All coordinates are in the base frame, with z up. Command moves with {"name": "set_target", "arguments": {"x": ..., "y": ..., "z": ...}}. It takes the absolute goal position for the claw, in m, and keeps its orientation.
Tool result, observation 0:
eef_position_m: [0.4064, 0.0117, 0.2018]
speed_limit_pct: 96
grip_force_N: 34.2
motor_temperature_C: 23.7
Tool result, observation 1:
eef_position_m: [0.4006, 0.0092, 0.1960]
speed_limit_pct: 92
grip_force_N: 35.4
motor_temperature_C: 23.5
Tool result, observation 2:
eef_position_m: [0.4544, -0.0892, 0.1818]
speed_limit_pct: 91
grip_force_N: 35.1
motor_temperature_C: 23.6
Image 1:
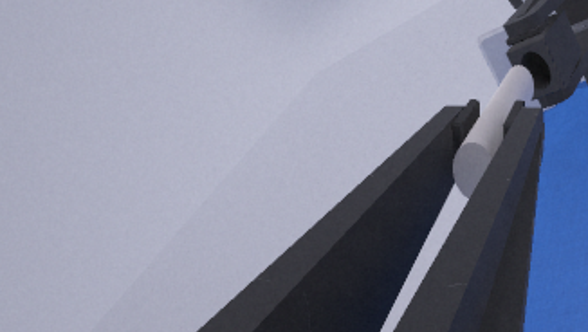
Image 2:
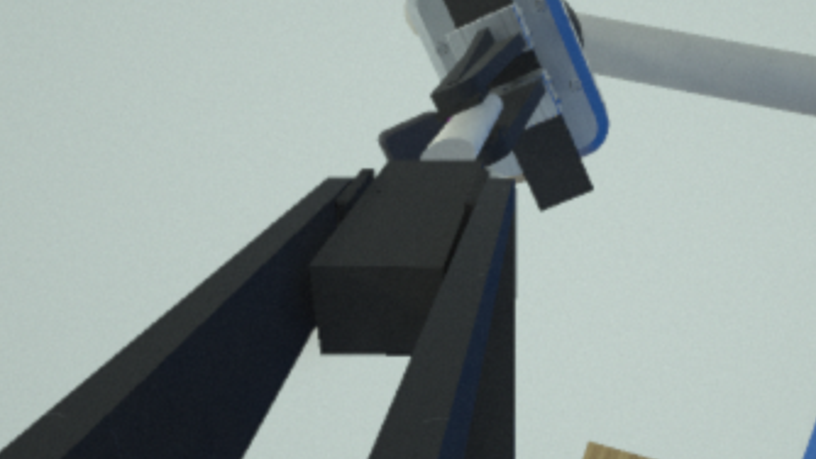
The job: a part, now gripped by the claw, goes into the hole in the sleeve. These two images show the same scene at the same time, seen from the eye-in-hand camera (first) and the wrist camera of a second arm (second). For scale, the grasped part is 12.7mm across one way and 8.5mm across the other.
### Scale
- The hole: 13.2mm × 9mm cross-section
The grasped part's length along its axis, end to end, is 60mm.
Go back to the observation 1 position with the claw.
{"name": "set_target", "arguments": {"x": 0.4006, "y": 0.0092, "z": 0.1960}}
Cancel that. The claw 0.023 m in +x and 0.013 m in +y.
{"name": "set_target", "arguments": {"x": 0.4774, "y": -0.0762, "z": 0.1818}}
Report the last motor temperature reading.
23.6 C
